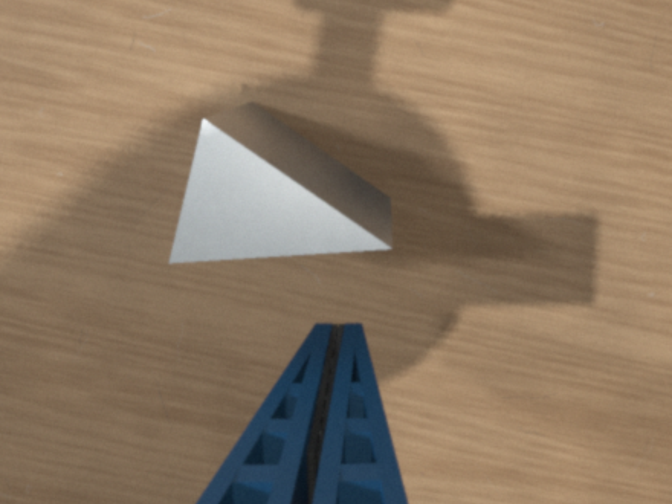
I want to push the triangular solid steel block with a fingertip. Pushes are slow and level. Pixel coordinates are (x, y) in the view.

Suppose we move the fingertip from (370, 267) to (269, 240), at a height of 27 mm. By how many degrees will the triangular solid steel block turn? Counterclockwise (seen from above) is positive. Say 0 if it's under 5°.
0
